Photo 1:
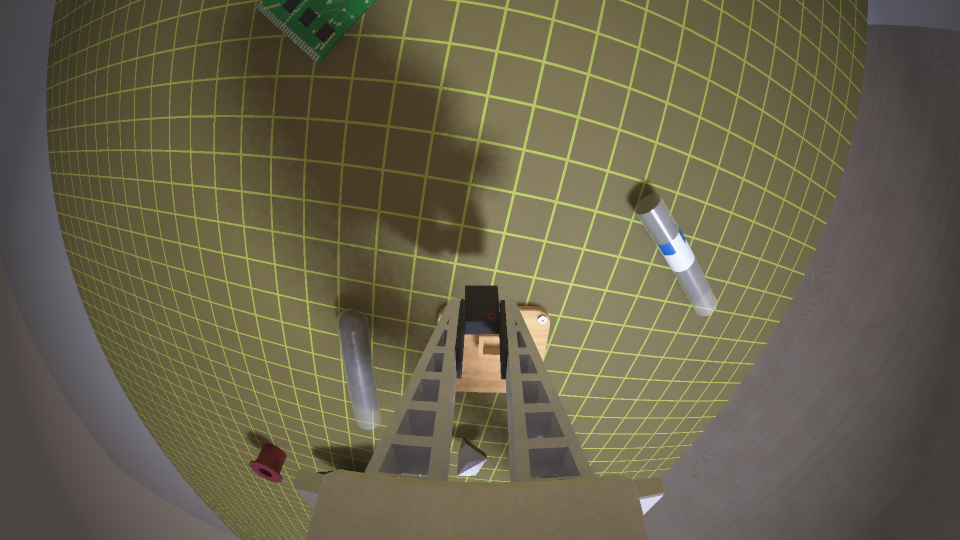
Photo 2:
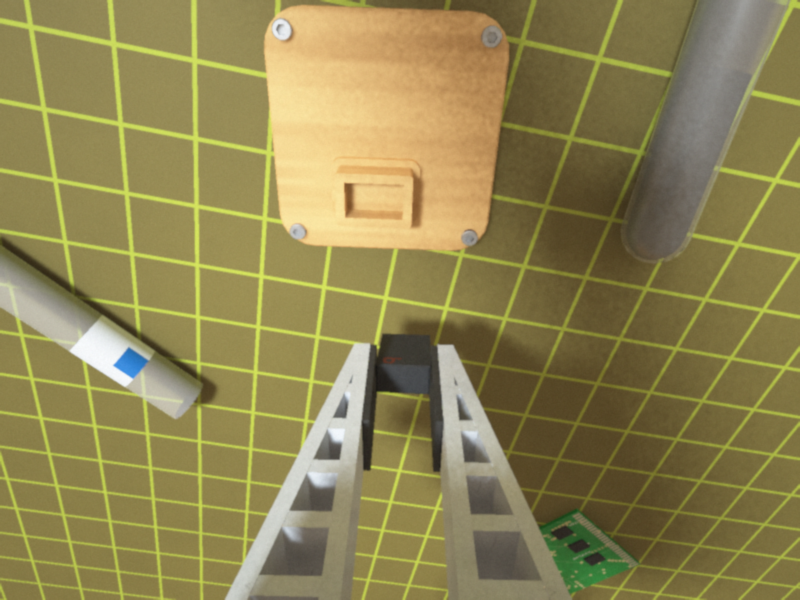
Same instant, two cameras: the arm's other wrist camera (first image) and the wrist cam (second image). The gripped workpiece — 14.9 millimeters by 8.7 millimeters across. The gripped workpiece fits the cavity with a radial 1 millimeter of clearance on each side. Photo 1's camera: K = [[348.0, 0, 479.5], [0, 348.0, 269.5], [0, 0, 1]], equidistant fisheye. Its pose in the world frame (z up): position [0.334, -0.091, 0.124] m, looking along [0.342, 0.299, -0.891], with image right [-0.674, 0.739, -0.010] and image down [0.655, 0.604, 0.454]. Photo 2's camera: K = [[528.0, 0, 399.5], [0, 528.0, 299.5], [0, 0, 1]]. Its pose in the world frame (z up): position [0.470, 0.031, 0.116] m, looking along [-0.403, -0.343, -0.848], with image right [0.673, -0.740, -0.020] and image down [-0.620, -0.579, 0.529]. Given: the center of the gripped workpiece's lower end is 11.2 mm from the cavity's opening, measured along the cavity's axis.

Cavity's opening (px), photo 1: (498, 347)
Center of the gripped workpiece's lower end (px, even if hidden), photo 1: (481, 291)
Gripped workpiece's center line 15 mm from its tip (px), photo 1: (482, 315)
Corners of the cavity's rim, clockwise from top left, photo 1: (483, 339), (514, 340), (512, 355), (482, 354)
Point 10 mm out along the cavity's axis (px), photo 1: (498, 359)
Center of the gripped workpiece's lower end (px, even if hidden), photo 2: (405, 346)
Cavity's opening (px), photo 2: (373, 201)
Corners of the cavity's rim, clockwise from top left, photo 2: (343, 182), (403, 184), (402, 220), (344, 217)
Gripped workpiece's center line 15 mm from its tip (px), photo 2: (403, 367)
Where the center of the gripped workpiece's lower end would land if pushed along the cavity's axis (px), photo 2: (406, 326)
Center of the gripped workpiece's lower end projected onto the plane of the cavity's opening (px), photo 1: (481, 280)
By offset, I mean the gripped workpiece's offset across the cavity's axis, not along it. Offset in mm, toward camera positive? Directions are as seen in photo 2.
-43 mm
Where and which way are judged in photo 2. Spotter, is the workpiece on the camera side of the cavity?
No
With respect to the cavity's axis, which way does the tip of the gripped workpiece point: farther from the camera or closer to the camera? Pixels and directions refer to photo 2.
Farther
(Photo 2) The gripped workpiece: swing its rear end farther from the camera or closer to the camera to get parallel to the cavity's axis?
Farther
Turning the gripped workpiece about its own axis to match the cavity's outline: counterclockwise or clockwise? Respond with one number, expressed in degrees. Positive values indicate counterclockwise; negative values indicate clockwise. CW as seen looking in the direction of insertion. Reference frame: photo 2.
-1
